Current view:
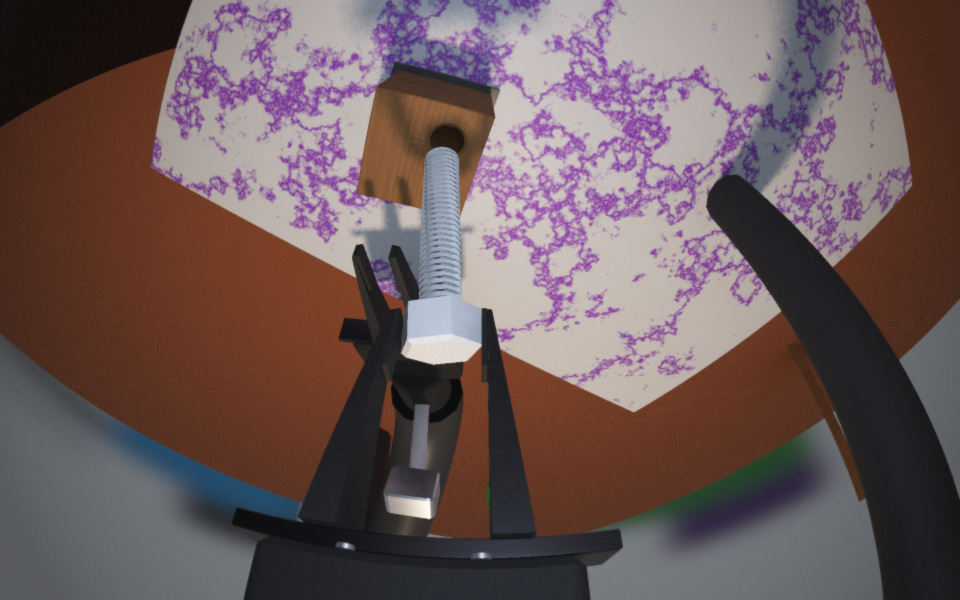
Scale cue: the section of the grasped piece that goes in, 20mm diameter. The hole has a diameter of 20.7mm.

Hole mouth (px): (446, 142)
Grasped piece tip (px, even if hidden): (441, 158)
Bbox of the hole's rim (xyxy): [429, 126, 464, 157]
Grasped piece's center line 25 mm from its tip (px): (441, 189)
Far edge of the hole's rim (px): (443, 157)
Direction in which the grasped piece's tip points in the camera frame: [-0.05, -0.90, 0.43]
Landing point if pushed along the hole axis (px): (443, 153)
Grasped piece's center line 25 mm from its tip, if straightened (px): (438, 175)
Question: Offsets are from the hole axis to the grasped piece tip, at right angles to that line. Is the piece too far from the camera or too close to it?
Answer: Too far from the camera, by 8 mm.
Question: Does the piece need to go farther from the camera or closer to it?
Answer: Closer to the camera, by 8 mm.
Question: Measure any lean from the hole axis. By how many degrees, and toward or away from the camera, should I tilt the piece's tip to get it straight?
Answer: 20 degrees, away from the camera.
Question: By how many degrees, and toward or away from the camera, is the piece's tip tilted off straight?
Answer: 20 degrees, toward the camera.
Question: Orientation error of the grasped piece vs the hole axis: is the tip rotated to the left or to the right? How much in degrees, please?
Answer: 7° left
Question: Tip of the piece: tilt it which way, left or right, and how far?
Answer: 7° to the right
